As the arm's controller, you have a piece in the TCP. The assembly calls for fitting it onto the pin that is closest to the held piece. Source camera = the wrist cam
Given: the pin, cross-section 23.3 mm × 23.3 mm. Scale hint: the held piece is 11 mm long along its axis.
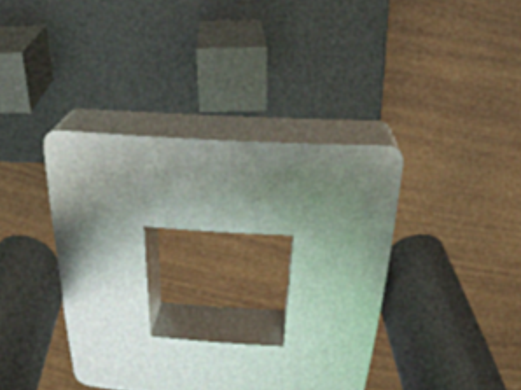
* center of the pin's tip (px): (232, 80)
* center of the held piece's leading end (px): (223, 256)
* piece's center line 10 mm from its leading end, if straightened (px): (223, 291)
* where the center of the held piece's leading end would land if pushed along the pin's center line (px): (224, 72)
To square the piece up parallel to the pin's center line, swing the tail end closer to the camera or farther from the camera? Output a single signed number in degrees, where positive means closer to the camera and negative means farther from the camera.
-6
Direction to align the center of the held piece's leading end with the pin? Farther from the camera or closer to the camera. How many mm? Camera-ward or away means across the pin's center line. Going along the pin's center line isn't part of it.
farther, 3.0 mm
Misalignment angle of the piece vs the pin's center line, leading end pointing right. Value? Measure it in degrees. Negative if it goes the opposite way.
5
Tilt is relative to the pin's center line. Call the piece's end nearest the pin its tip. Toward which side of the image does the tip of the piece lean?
Right
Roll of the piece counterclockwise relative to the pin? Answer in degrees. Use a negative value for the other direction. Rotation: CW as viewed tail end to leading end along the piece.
-2
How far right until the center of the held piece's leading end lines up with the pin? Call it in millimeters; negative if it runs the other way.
2.6
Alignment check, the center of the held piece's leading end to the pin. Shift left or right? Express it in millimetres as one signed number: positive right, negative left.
2.6
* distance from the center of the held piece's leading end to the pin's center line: 4.0 mm
